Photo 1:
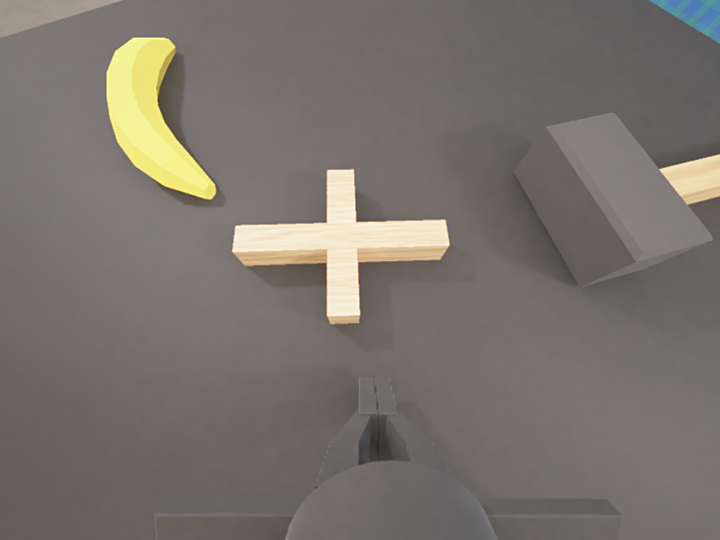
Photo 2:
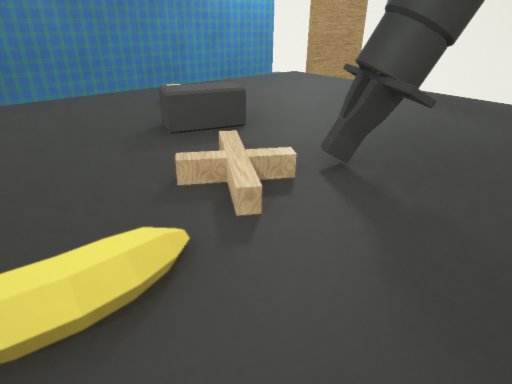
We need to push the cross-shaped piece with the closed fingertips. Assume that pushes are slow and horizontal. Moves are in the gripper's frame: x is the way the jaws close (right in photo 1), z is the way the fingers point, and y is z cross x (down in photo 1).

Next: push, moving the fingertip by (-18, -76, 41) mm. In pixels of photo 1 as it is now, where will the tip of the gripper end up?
(344, 249)

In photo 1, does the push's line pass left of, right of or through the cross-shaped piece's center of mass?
Through it

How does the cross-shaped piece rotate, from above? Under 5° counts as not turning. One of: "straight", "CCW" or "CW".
straight

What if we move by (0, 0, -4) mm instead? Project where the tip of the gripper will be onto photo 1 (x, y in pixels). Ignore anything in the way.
(374, 403)

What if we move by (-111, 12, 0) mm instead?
(161, 419)

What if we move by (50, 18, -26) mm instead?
(488, 470)

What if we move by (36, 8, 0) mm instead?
(440, 414)
